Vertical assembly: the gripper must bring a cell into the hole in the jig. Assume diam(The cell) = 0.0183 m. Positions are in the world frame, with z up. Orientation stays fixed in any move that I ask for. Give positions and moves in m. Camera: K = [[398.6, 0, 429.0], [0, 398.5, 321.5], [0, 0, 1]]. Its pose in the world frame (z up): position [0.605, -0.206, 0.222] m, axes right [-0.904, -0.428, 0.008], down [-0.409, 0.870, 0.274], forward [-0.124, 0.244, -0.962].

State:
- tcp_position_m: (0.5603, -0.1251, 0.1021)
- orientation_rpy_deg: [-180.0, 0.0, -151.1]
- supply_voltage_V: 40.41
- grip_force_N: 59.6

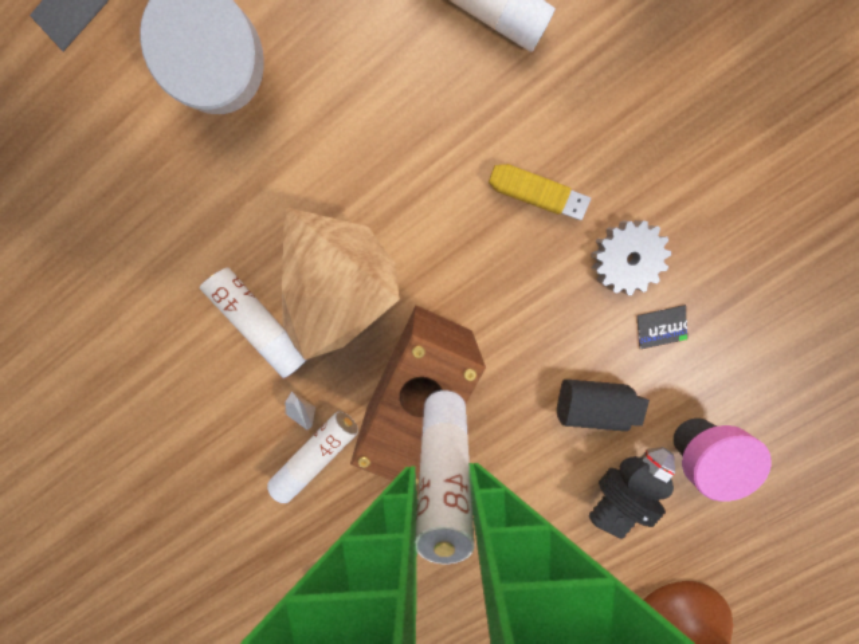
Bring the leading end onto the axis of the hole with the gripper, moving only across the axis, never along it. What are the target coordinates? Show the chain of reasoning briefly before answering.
Now at (0.5603, -0.1251, 0.1021)
Move by (0.0108, 0.0018, 0.0000)
x: 0.5603 + 0.0108 = 0.5711
y: -0.1251 + 0.0018 = -0.1233
z: 0.1021 + 0.0000 = 0.1021
Final answer: (0.5711, -0.1233, 0.1021)
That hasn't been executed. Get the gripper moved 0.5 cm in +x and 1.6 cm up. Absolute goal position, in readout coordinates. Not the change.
(0.5653, -0.1251, 0.1181)
